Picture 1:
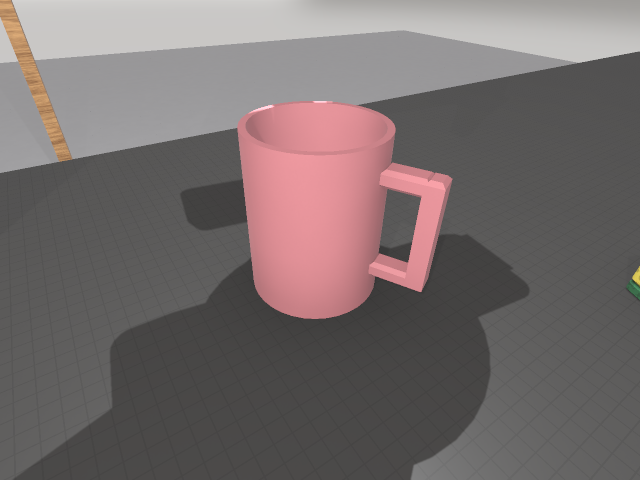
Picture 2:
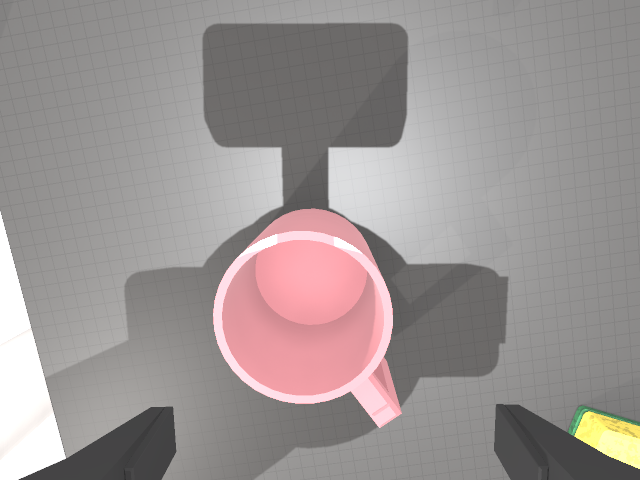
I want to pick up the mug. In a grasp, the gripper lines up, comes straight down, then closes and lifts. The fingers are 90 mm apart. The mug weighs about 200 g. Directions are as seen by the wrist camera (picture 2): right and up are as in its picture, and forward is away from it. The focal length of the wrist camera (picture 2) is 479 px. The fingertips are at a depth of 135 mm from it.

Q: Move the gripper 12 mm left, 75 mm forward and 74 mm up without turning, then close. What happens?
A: The fingers miss it, and close on air.
